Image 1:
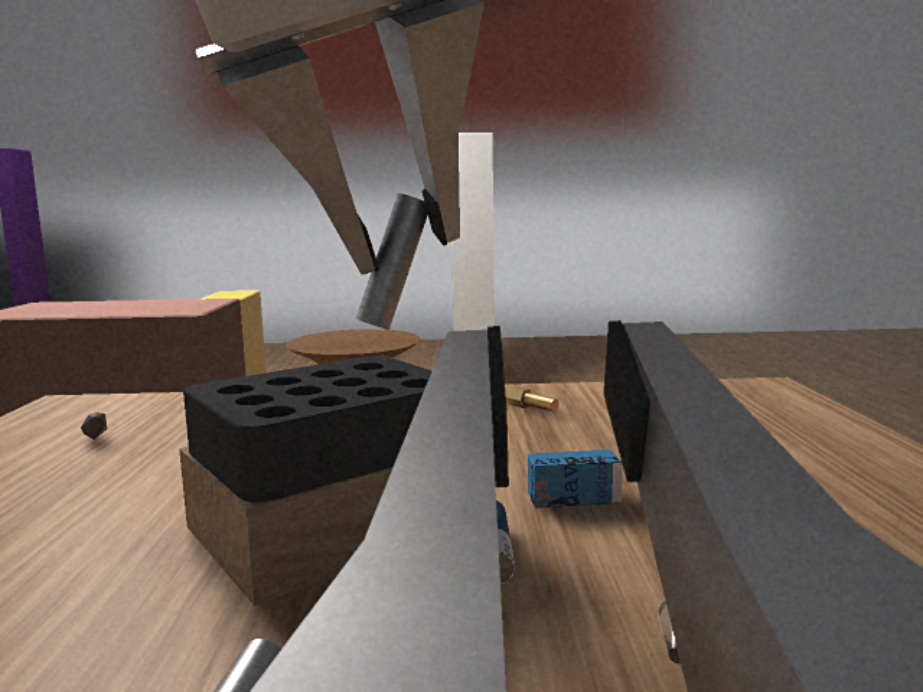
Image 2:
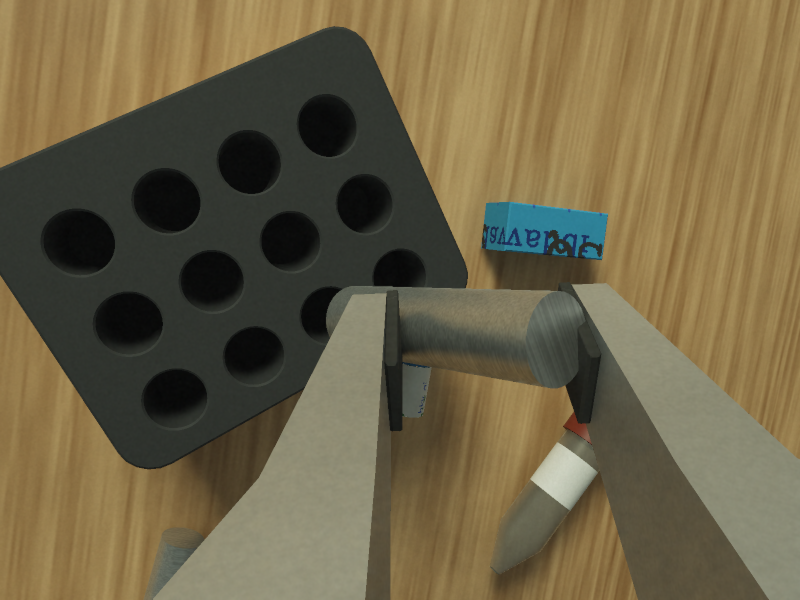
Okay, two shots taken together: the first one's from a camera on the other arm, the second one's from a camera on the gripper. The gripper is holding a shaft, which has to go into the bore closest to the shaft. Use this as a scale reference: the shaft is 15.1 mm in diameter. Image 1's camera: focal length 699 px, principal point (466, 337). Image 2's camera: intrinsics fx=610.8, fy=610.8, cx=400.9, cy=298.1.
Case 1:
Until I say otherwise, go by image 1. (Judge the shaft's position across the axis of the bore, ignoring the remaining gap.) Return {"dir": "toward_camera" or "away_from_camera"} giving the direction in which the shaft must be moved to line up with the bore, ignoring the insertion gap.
{"dir": "toward_camera"}
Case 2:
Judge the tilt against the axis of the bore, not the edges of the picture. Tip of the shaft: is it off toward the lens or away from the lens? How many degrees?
Toward the lens, 6°
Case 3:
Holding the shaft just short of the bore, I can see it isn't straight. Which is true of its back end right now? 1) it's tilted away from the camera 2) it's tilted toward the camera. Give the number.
1
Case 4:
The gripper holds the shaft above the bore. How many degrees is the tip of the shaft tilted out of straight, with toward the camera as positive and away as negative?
+6°
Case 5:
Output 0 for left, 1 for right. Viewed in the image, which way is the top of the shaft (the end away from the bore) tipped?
1
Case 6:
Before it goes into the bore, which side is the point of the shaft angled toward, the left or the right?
It's angled toward the left.
